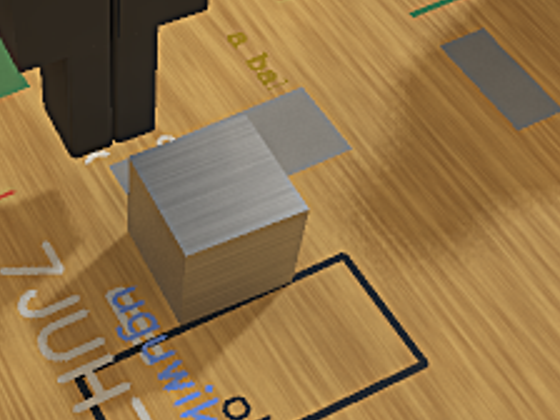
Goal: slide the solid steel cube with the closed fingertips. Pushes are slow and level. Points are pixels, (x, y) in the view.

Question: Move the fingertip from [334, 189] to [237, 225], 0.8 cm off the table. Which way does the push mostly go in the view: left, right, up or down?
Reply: left

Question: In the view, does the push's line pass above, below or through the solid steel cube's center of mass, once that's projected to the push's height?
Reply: Through it

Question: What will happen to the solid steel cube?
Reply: It slides along with almost no turn.
